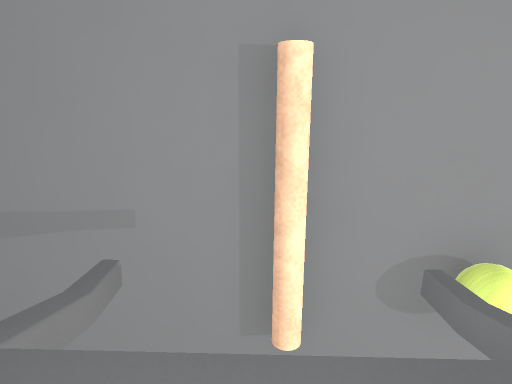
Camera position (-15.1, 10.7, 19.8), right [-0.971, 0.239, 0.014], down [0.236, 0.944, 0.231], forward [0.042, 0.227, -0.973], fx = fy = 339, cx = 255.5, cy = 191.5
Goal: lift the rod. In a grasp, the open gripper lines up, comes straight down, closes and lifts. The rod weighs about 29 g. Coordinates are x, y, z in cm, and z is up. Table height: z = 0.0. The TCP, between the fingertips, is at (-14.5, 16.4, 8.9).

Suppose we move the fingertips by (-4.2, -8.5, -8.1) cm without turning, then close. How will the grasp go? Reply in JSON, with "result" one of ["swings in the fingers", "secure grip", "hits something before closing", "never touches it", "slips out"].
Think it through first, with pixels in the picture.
Open fingertips: (203, 36) and (405, 46)
Their height above the table: 0.8 cm
Way in: clear.
The fingers overlap it by 1.0 cm from their tips.
Width at the pads: 1.7 cm
Once gripped, the pads press on it head-on.
Weight: about 29 g
Center of mass: (290, 207), 8.8 cm horizontally from the middle of where it's gripped
The pads can hold that.
Answer: {"result": "secure grip"}
